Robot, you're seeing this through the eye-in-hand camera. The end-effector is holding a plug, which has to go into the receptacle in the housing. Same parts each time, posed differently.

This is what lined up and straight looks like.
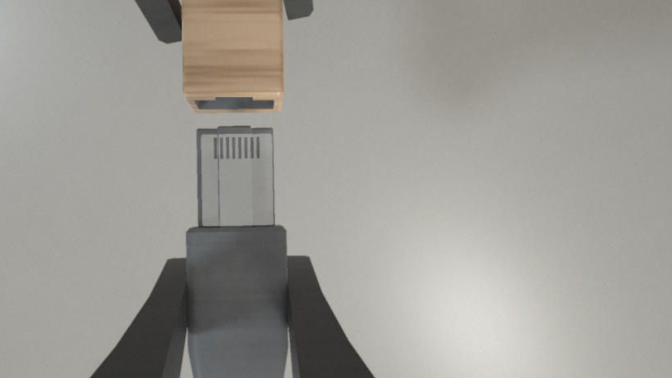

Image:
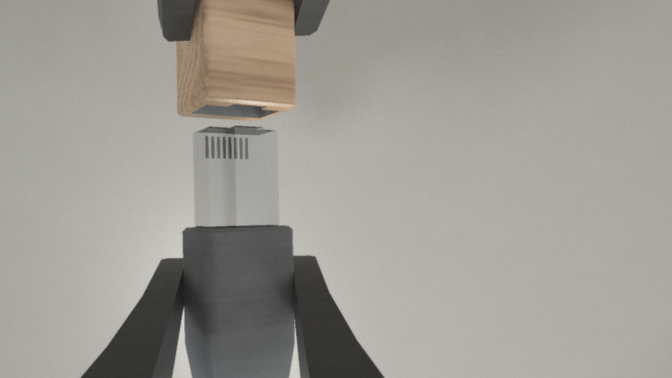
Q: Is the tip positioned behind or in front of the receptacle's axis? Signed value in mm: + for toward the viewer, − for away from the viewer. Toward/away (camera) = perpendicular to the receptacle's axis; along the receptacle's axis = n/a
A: -0.1
